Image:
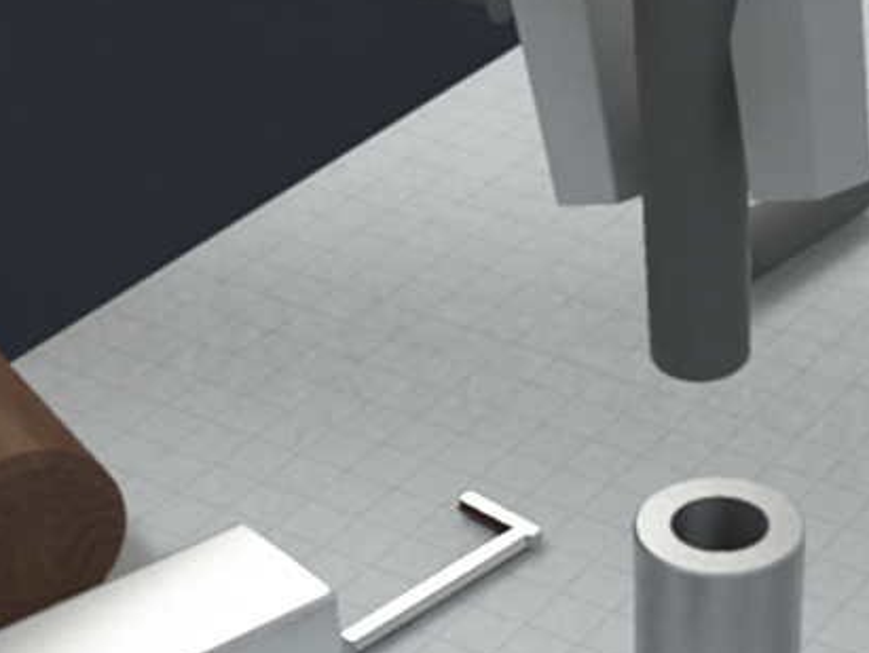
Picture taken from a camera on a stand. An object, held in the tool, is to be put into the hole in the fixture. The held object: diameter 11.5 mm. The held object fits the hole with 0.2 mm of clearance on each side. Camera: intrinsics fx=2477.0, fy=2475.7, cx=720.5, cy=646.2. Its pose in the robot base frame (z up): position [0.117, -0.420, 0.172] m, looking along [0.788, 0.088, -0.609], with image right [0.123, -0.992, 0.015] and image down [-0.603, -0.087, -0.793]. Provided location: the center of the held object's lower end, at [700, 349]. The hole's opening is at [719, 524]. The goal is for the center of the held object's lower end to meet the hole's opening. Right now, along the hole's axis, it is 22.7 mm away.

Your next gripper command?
Tilt the object's top 9° farther from the camera, pivoting on its tip. Shift the object 0.25 cm right and 0.18 cm closer to the camera. Then slide it straight in.
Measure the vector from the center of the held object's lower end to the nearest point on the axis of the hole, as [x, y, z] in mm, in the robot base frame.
[-1.4, -2.7, 0.0]
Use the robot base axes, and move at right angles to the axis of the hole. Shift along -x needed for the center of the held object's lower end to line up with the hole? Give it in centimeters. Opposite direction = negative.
+0.14
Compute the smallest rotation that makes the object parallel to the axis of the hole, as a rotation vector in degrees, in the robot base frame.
[1, 9, 0]
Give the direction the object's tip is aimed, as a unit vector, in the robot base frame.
[0.16, -0.01, -0.99]
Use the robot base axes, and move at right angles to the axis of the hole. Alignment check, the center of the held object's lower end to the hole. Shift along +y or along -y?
-y
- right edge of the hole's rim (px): [769, 524]
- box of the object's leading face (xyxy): [649, 317, 751, 382]
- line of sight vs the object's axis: 50°
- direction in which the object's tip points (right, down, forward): [0.02, 0.69, 0.73]
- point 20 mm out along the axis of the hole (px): [722, 378]
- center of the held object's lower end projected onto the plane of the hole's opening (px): [698, 515]
